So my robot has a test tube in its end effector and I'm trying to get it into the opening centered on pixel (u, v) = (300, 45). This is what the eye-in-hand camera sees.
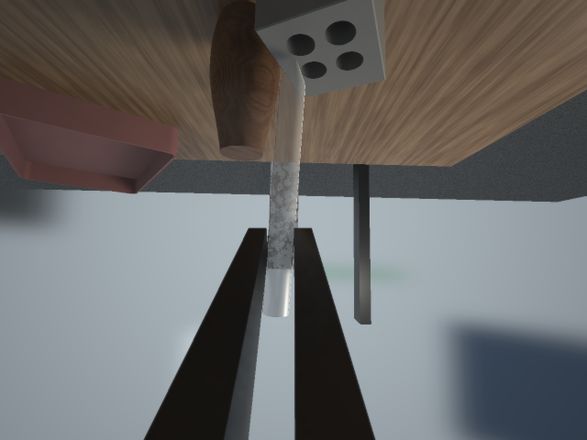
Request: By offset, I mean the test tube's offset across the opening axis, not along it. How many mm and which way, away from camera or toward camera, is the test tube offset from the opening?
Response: 6.7 mm away from the camera.

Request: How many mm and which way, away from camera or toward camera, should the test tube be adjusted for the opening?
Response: 6.7 mm toward the camera.

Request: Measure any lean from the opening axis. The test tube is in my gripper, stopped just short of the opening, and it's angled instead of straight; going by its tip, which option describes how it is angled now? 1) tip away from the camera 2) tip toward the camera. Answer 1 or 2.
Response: 2

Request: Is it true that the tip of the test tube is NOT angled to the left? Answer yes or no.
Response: yes

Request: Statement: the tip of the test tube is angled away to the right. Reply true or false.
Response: true

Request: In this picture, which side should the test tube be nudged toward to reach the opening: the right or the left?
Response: It should be nudged toward the right.

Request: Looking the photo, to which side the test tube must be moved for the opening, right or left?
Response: Right

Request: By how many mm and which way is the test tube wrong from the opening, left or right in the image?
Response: 2.4 mm left
